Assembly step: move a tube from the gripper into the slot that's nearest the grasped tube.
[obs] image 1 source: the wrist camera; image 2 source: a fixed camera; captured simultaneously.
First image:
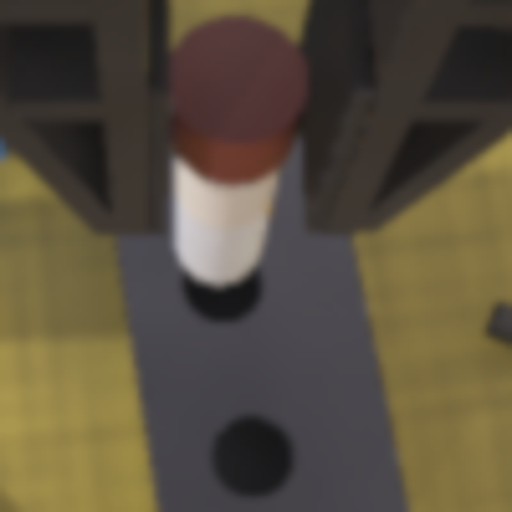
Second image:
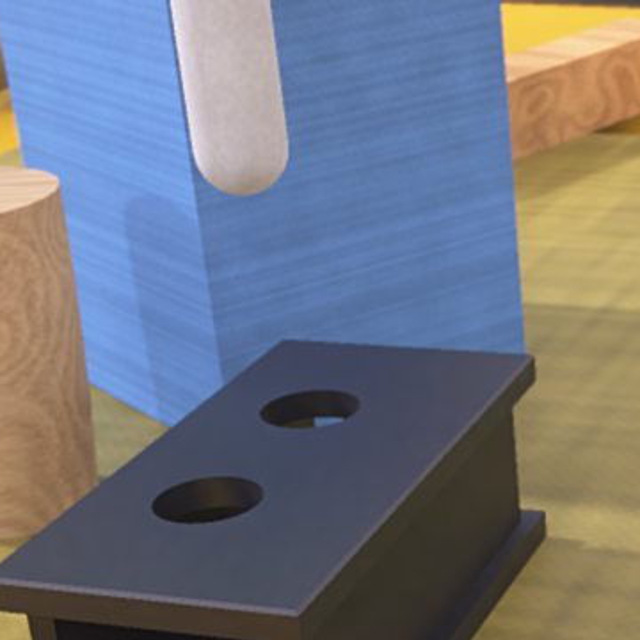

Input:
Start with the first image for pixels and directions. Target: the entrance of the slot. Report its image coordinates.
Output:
(222, 284)

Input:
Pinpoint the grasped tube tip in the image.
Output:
(217, 253)

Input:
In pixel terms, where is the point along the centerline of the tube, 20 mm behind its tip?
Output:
(224, 194)

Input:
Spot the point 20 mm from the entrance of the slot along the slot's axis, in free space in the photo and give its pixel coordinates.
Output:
(230, 239)

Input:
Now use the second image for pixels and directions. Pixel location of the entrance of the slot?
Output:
(310, 408)

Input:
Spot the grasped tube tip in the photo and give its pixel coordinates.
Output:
(247, 192)

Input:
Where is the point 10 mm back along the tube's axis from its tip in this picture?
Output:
(234, 99)

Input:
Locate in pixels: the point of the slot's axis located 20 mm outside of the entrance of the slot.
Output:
(289, 239)

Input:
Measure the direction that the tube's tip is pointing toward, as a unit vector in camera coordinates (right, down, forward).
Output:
[0.06, 0.90, 0.44]

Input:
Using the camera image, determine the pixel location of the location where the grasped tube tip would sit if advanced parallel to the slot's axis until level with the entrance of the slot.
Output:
(277, 418)

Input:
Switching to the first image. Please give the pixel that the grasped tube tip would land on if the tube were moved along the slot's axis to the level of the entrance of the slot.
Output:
(209, 310)

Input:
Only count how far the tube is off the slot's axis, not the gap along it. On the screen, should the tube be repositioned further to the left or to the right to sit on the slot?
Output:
It should be repositioned further to the right.
